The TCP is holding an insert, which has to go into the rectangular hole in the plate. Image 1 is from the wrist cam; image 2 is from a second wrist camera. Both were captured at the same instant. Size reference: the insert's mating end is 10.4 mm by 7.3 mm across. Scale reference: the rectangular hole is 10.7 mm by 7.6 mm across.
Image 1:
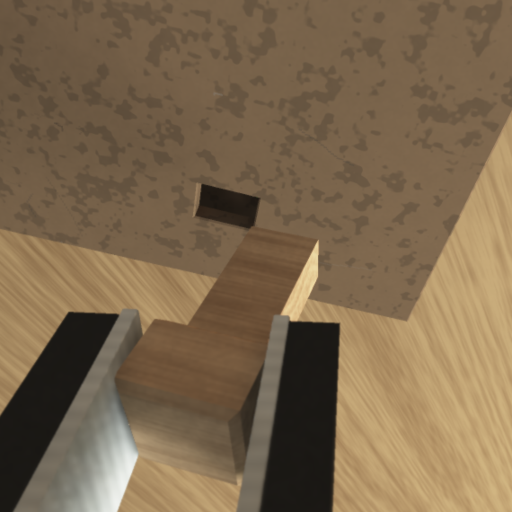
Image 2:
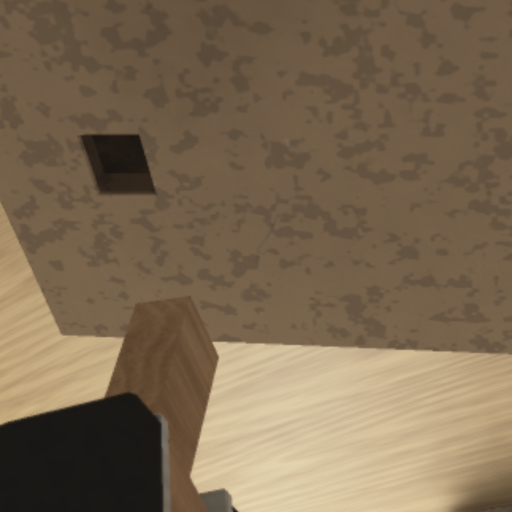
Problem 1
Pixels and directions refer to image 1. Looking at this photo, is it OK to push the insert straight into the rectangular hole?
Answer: No. Tilt the insert's rear end 12° right, pivoting on its tip. Twist it 13° clockwise, as seen from its rear end. Shift the insert 11.2 mm left and 9.0 mm to the far side. Then push it straight in.
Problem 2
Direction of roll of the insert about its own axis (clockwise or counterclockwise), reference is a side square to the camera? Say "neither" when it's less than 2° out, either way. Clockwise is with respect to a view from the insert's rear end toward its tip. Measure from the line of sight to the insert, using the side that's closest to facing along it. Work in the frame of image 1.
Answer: counterclockwise
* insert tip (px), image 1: (285, 251)
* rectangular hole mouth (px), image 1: (226, 207)
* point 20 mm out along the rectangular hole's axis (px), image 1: (199, 286)
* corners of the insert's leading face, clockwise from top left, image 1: (251, 226), (318, 239), (318, 276), (254, 263)
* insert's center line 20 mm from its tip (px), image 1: (232, 346)
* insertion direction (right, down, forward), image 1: [0.08, -0.68, 0.72]
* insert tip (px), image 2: (177, 330)
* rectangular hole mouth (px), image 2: (118, 165)
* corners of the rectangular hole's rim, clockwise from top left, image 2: (79, 136), (138, 135), (155, 193), (99, 193)
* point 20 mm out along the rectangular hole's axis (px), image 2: (85, 293)
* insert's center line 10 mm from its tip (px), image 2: (160, 390)
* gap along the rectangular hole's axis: 16.9 mm
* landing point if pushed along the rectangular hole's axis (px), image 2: (198, 224)
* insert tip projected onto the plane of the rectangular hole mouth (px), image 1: (298, 186)
